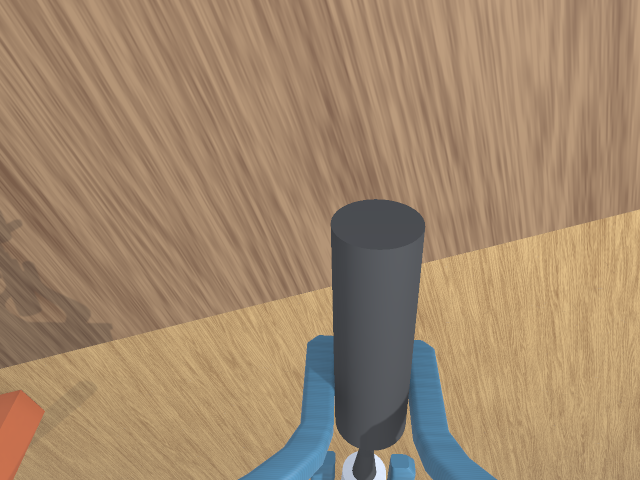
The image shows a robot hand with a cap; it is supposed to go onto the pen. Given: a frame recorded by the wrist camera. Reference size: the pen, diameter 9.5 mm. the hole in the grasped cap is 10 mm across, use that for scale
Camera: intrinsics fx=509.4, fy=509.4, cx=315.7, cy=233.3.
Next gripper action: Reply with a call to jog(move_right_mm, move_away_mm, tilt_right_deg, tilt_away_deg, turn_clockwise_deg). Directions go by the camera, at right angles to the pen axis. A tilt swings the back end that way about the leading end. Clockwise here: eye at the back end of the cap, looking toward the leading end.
jog(-0.2, 0.0, 2, -1, 0)
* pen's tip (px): [366, 450]
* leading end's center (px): [370, 420]
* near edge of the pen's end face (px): [365, 457]
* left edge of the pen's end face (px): [358, 449]
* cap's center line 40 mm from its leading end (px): [377, 232]
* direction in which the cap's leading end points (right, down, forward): [0.04, 0.83, 0.55]
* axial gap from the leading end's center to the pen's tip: 10 mm
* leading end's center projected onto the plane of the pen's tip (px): [367, 450]
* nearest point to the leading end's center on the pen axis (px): [369, 420]
